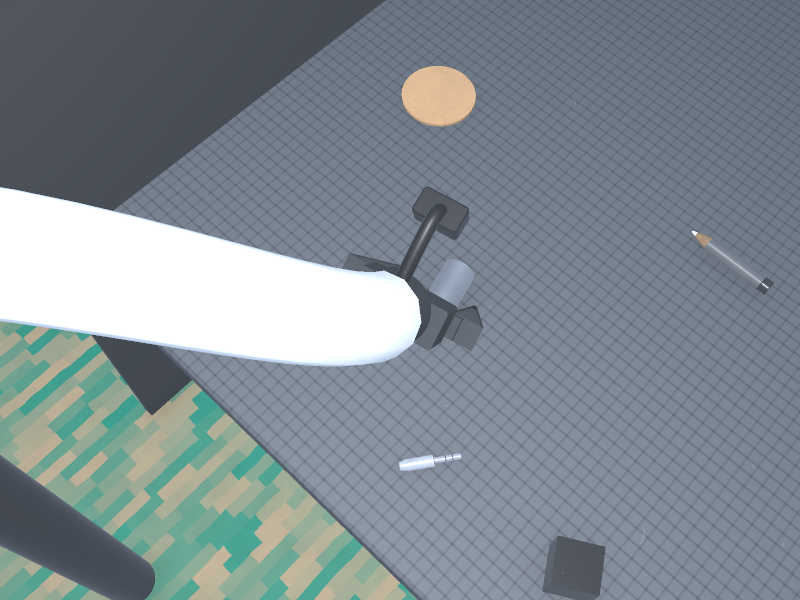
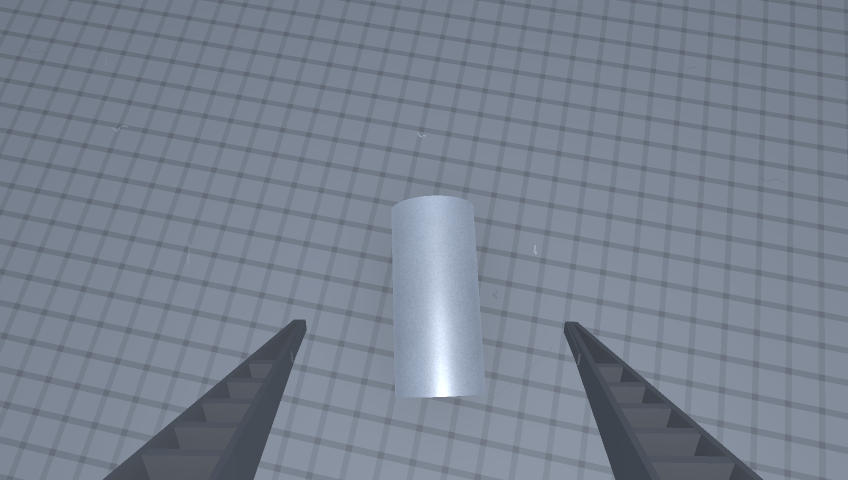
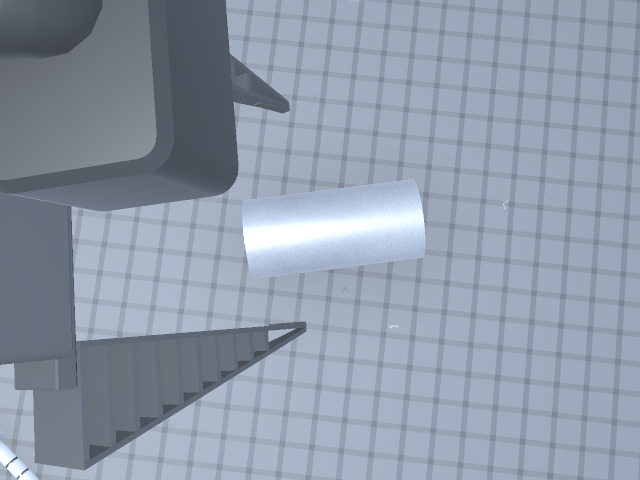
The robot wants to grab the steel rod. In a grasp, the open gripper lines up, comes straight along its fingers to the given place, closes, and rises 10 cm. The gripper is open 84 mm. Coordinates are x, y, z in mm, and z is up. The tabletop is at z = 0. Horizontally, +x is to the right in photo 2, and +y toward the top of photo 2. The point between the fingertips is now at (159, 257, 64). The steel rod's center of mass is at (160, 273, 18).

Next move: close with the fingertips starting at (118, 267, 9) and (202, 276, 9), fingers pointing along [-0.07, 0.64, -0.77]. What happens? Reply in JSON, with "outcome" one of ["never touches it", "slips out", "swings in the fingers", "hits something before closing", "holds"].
{"outcome": "holds"}
